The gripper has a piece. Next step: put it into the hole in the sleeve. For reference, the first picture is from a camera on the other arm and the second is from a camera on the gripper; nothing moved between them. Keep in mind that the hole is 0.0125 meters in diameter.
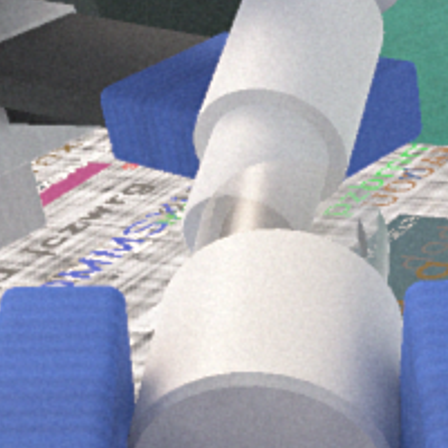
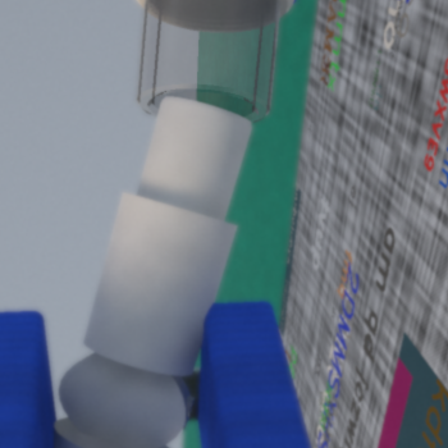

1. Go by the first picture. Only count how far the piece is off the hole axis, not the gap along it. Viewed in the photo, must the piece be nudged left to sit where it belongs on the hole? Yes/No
No
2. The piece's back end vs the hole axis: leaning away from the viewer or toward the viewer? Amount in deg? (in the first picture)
13.1° toward
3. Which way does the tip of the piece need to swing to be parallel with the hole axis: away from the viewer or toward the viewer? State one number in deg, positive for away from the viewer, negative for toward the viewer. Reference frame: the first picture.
-13.1
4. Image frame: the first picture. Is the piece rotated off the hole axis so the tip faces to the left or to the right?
left
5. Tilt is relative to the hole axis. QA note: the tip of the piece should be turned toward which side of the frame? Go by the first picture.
Right
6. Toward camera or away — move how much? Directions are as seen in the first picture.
1.7 mm toward the camera.
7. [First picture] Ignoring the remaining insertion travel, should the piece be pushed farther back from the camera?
No.
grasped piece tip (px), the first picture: (241, 240)
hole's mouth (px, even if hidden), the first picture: (293, 242)
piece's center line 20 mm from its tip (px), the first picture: (290, 90)
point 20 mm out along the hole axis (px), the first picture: (310, 125)
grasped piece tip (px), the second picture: (208, 110)
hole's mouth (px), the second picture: (202, 109)
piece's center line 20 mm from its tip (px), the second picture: (160, 279)
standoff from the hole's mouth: 1.4 mm
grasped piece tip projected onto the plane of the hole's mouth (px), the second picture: (209, 98)
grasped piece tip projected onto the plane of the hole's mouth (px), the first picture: (239, 249)
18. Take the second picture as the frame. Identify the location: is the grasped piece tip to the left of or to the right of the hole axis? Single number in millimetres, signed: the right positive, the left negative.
0.6
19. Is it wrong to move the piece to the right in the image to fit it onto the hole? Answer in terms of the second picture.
Yes
